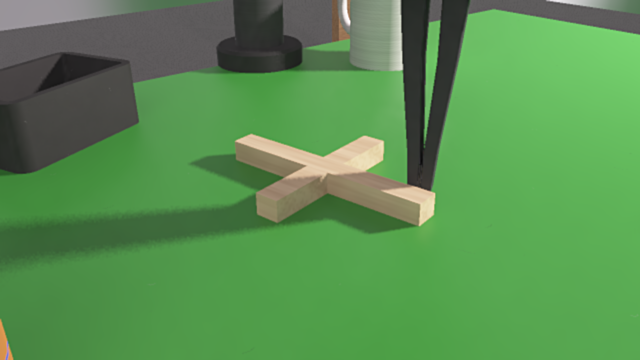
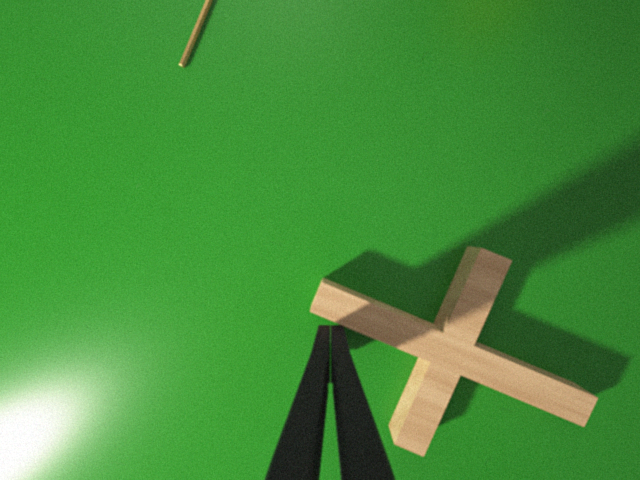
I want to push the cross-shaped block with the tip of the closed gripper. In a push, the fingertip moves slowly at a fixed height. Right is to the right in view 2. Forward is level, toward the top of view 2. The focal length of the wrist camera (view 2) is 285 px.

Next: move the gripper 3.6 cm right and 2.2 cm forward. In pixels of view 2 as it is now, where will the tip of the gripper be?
(400, 302)

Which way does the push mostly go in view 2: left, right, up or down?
right

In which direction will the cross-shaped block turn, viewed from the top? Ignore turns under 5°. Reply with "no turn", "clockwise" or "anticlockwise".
clockwise
